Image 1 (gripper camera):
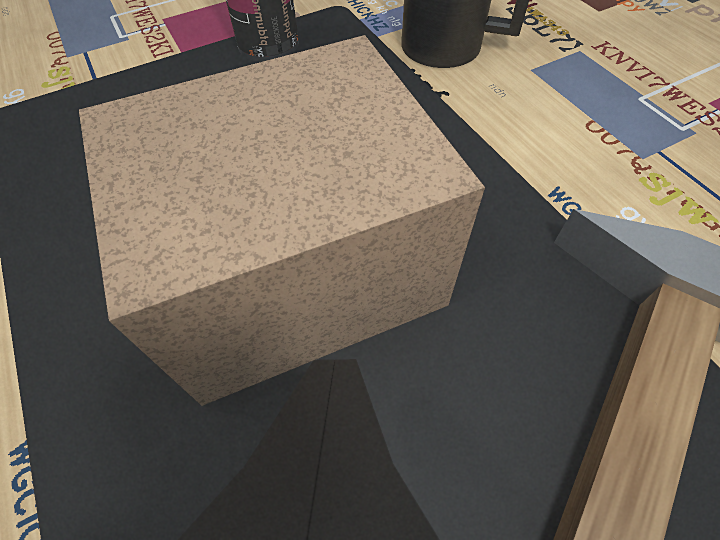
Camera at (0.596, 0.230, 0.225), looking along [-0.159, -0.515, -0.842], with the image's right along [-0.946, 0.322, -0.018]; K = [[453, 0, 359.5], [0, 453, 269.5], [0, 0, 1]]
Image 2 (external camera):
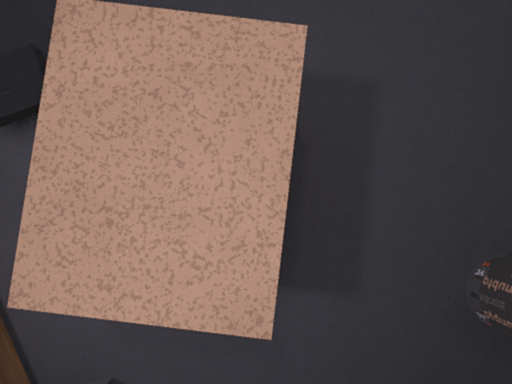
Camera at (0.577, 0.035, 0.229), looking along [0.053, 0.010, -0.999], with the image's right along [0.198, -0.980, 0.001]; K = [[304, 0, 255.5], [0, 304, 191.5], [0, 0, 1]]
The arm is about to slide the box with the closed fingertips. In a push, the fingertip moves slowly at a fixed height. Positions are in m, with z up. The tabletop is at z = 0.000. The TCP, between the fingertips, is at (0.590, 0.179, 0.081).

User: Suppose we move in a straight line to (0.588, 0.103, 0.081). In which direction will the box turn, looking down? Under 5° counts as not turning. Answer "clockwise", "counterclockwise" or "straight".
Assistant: straight

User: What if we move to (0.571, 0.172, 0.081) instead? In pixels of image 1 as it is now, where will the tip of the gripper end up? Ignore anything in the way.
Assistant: (382, 339)

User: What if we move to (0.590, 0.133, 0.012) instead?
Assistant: (317, 340)

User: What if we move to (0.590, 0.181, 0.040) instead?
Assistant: (344, 417)

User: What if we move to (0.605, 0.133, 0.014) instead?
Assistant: (288, 347)
